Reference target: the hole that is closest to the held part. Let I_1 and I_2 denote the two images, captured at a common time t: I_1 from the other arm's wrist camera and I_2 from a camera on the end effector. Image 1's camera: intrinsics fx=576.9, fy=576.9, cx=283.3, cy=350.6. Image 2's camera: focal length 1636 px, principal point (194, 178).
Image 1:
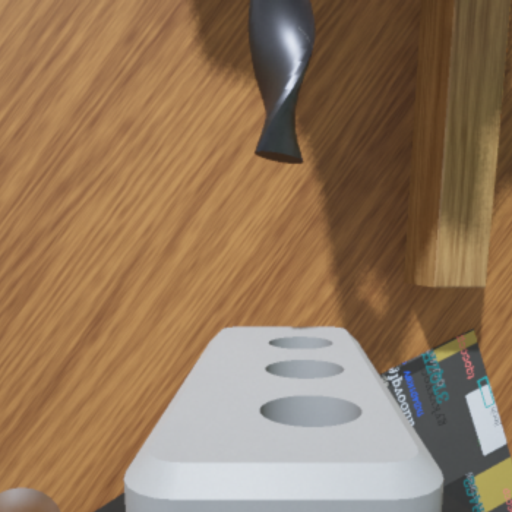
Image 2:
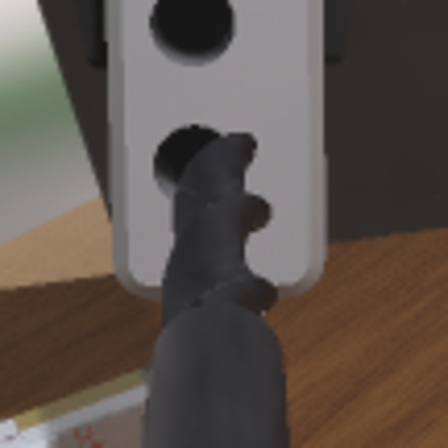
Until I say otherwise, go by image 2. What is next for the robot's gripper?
Tilt the held part's rear end 7 degrees toward the top of the picture, pivoting on its leading end. Move the held part 3.4 mm to the left and 4.0 mm toward the bottom of the picture. Then push it straight in.
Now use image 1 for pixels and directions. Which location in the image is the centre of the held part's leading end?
(279, 157)
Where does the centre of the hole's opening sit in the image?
(300, 342)
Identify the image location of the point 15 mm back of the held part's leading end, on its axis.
(281, 54)
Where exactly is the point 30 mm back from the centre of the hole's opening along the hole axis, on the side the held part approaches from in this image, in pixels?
(301, 156)
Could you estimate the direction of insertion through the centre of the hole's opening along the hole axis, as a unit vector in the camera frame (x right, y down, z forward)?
[0.00, 0.98, 0.21]
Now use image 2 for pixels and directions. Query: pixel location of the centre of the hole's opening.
(195, 167)
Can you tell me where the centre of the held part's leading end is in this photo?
(223, 167)
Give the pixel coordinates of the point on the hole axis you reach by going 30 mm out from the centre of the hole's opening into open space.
(192, 204)
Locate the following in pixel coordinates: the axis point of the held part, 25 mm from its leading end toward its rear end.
(221, 232)
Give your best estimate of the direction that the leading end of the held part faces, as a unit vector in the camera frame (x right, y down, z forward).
[0.02, -0.26, 0.97]
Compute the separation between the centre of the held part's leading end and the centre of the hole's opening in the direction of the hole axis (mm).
29.4
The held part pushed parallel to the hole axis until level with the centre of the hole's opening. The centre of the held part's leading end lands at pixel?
(221, 136)
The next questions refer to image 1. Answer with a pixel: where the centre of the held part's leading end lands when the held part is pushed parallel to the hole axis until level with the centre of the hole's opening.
(280, 347)
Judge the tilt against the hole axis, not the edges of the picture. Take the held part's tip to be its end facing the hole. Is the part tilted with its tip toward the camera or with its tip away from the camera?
It's tilted 7° with its tip toward the camera.
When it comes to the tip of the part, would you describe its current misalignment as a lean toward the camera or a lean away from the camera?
Toward
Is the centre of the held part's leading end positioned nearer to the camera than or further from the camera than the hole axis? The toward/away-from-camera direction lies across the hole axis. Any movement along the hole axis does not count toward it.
Nearer
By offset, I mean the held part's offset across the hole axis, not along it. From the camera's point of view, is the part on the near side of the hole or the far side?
The near side.
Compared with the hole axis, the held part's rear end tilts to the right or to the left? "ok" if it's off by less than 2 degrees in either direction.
ok
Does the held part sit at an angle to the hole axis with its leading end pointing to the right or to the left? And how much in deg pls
1 degree left
